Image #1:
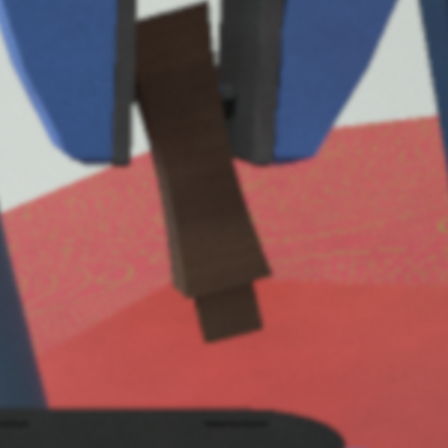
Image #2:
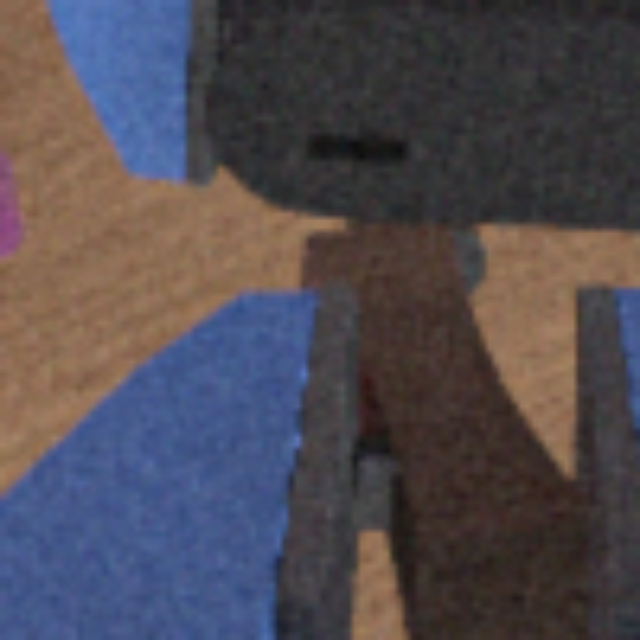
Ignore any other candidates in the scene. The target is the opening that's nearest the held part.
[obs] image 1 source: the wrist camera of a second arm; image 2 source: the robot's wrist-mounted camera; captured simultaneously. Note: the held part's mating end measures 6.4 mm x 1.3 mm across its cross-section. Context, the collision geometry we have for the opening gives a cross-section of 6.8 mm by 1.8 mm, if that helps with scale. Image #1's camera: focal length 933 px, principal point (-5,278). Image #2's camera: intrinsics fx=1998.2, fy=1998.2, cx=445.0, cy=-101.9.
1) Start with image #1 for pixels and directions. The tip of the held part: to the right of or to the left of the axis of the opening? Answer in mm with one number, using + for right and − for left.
-1
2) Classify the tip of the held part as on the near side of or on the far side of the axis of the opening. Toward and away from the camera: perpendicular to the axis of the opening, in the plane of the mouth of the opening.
far side
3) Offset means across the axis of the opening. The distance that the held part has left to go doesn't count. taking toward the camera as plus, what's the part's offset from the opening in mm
-1 mm
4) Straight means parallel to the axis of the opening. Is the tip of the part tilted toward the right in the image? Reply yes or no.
yes
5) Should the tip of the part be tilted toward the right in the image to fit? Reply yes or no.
no
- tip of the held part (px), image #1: (234,335)
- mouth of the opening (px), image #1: (235,423)
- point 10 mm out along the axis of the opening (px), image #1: (240,329)
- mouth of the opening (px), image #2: (357,149)
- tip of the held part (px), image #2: (352,236)
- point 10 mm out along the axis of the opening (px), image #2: (348,224)
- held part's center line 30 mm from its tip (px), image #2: (488,555)
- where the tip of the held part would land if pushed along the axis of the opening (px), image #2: (360,168)
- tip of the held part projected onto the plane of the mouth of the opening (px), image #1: (230,419)
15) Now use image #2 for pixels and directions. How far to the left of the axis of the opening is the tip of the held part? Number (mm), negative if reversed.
0
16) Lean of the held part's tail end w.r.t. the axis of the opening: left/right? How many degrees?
right, 16°
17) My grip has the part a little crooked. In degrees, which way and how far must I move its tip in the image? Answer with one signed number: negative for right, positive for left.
-16°
